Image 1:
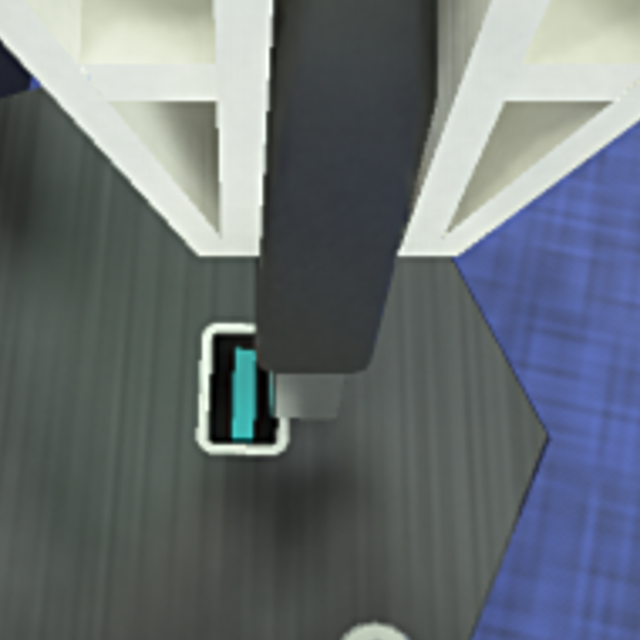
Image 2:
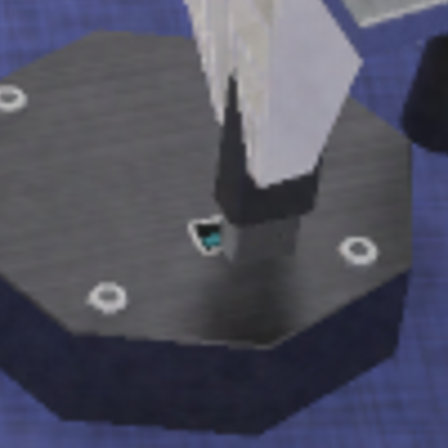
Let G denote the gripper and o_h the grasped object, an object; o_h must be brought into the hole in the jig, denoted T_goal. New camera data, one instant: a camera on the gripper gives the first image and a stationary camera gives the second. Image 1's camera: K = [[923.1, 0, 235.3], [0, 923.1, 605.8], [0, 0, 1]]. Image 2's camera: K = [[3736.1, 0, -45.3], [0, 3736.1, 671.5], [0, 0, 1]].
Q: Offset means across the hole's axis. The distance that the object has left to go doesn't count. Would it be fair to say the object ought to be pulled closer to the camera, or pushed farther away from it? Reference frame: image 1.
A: pulled
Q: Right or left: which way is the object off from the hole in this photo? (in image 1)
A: It's off to the right.
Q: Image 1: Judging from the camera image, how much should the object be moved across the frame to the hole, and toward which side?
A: 4.7 mm toward the left
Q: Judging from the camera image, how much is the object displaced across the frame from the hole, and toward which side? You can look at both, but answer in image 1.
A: 4.7 mm toward the right
